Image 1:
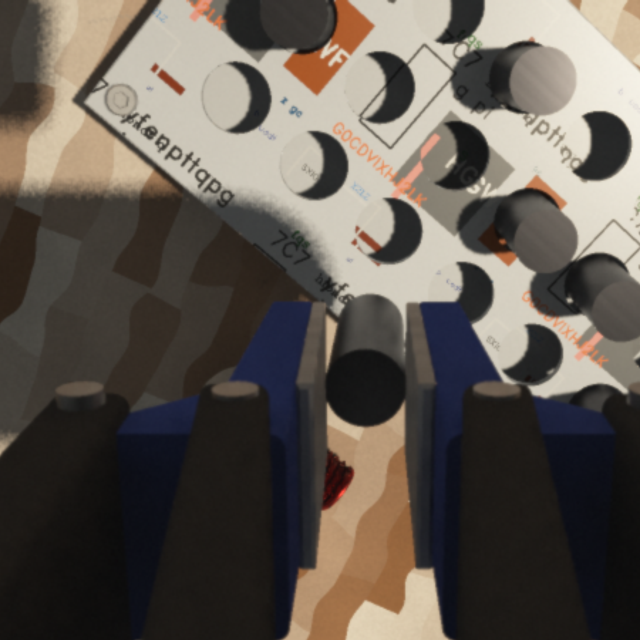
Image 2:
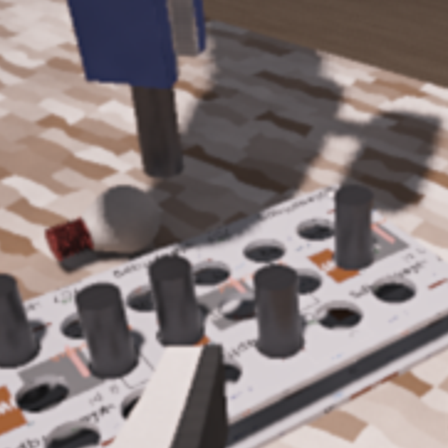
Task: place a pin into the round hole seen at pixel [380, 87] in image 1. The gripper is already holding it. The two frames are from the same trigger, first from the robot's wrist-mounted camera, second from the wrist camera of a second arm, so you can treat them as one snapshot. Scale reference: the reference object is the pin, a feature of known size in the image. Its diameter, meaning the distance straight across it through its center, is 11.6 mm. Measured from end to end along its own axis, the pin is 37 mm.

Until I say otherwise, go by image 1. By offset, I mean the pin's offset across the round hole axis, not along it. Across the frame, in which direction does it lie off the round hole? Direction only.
left
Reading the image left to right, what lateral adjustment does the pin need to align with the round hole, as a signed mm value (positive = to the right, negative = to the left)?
+1.9 mm
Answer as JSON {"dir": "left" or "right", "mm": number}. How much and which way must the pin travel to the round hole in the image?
{"dir": "right", "mm": 1.9}
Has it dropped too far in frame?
Yes
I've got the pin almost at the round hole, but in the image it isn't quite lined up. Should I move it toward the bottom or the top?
top
